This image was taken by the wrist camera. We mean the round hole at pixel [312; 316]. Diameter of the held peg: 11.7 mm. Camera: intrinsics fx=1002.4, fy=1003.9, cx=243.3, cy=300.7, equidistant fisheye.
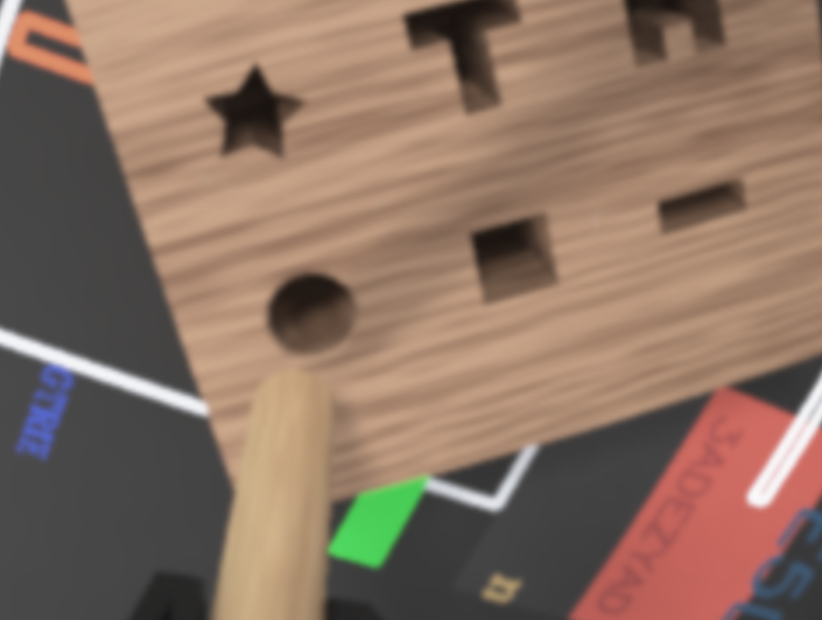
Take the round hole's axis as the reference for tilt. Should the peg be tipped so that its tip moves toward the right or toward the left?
Its tip should move toward the left.
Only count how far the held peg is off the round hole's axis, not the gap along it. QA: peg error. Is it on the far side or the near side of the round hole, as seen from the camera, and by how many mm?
Far side, 10 mm
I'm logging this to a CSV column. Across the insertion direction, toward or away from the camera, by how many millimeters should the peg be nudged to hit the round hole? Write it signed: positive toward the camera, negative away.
10
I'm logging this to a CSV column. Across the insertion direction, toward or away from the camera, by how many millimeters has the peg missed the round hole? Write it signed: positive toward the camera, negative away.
-10
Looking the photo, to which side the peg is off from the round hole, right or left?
Left
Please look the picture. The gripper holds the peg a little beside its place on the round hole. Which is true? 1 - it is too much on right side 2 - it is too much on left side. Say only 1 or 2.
2
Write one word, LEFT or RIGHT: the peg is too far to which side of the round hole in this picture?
LEFT
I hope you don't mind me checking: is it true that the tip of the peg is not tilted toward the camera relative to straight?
No
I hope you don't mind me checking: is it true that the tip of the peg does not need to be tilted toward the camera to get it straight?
Yes
